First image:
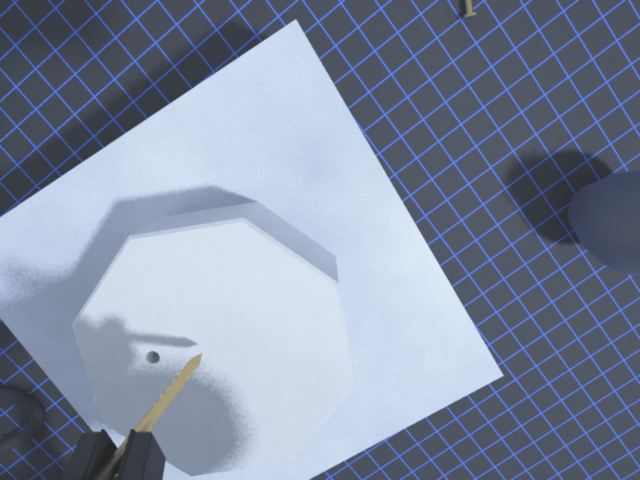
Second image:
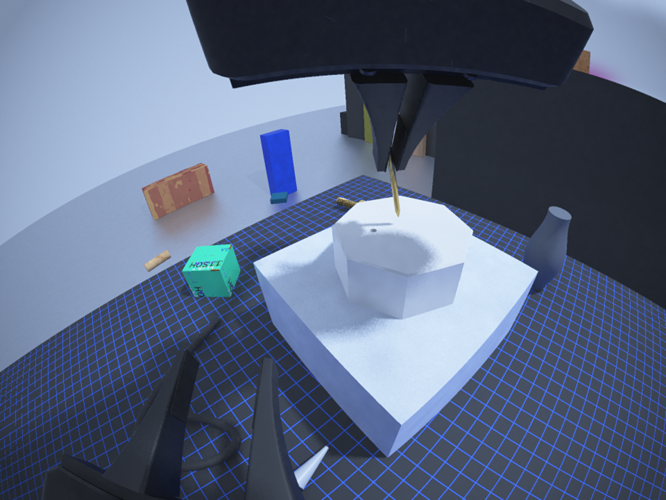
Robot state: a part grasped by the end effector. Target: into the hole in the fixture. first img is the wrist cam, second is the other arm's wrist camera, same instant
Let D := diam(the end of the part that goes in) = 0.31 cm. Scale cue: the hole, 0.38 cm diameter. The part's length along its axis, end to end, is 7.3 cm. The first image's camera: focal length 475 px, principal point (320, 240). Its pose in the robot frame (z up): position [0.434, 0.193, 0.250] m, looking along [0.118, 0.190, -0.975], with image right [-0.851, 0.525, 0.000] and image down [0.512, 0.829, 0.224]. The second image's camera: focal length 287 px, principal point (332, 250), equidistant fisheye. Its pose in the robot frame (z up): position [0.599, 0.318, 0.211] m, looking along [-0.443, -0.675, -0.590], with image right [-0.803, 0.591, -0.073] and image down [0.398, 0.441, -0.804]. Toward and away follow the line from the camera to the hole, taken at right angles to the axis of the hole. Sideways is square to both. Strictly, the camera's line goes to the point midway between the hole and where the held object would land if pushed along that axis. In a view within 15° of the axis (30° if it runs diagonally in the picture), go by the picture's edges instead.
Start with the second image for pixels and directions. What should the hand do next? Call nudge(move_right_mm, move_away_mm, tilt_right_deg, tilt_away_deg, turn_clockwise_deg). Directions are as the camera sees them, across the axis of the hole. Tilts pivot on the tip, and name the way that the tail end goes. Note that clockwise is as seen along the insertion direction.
nudge(-13.8, -7.2, 9, 7, 0)
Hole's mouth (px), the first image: (152, 357)
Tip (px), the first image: (201, 353)
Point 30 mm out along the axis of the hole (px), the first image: (106, 421)
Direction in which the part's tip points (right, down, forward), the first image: [0.18, -0.30, 0.94]
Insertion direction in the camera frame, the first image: [0.00, -0.22, 0.97]
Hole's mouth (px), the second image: (373, 230)
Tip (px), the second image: (398, 217)
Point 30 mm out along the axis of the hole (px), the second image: (373, 179)
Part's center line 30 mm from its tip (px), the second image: (391, 169)
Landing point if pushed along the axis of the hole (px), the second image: (398, 224)
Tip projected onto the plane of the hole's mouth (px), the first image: (205, 346)
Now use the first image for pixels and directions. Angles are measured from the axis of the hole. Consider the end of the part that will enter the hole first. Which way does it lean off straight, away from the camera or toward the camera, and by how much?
Toward the camera, 9.4°
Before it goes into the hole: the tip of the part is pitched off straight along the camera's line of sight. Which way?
Toward the lens
